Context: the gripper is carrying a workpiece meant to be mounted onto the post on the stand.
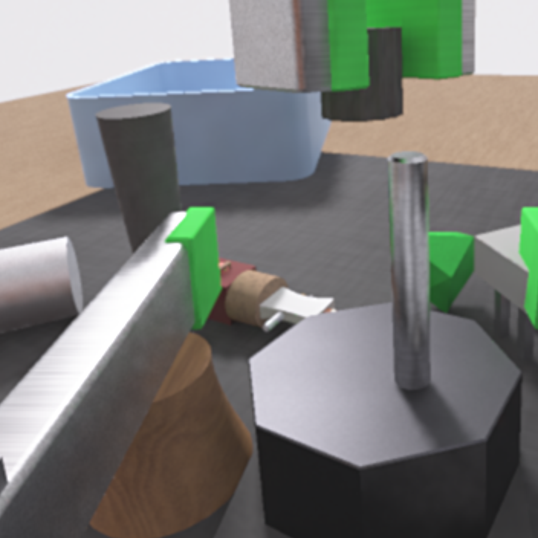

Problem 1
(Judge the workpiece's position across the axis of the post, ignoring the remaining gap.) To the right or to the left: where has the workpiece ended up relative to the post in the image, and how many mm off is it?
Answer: To the left, 8.8 mm

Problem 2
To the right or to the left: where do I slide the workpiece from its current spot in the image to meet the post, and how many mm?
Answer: To the right, 8.8 mm

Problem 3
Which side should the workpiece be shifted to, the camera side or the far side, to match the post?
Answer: The camera side, 3.7 mm.
